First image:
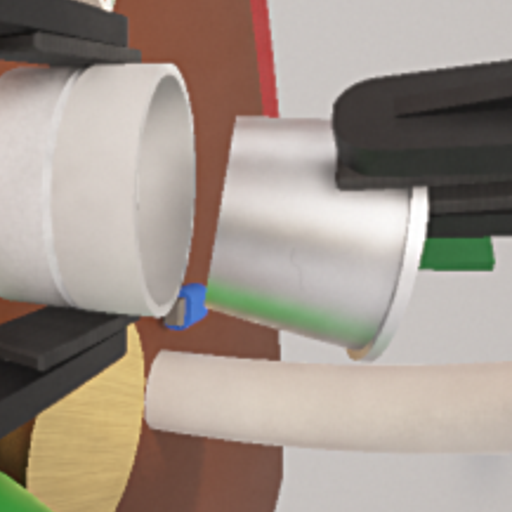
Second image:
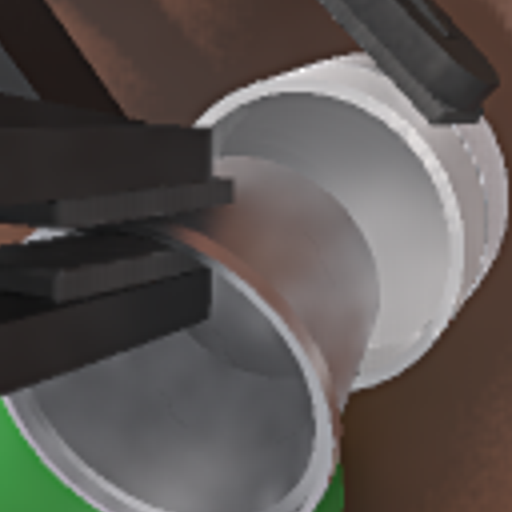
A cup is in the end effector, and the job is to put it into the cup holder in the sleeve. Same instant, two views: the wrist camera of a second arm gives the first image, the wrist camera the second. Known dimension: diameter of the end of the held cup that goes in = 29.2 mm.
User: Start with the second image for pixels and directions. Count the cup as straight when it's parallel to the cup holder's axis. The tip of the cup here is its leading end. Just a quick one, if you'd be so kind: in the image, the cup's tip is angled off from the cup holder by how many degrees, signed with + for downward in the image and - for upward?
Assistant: -11°

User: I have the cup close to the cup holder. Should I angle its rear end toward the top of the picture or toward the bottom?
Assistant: Top

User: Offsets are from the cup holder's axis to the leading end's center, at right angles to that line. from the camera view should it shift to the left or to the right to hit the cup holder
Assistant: to the right

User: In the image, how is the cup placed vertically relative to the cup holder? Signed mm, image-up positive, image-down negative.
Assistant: -2.1 mm
